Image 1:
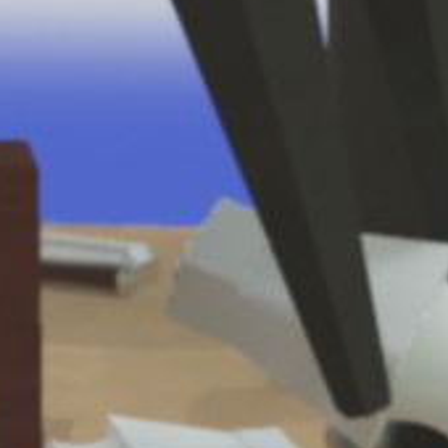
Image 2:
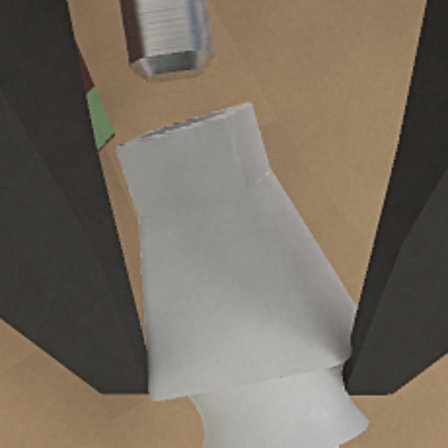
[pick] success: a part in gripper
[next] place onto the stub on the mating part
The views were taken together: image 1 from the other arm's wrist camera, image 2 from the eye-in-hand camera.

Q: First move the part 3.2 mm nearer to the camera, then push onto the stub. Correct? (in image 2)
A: Not yet. That move goes the wrong way. Tilt the part's back end 9.3° to the left and 18.3° nearer to the camera, pivoting on its leading end. Turn it 22.0° clockwise, as seen from its back end. Move the part 3.2 mm further from the camera. Then guide it straight on.
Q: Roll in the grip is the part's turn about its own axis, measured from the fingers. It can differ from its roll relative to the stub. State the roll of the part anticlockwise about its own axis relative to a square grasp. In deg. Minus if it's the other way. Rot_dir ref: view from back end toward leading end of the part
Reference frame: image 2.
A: 16.3
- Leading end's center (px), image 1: [193, 257]
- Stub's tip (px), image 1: [147, 274]
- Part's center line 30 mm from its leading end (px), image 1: [391, 338]
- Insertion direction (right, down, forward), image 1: [-0.91, -0.13, 0.39]
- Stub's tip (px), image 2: [175, 76]
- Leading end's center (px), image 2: [183, 124]
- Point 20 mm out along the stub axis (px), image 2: [198, 227]
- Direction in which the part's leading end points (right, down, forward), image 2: [-0.29, -0.88, -0.39]
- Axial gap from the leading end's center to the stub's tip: 7.1 mm
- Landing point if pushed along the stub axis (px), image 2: [175, 68]
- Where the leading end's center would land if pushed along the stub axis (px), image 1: [148, 252]
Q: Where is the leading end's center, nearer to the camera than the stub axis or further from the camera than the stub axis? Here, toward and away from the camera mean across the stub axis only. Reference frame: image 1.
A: Nearer
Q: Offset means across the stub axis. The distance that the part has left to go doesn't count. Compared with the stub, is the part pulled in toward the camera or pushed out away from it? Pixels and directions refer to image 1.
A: Pulled in
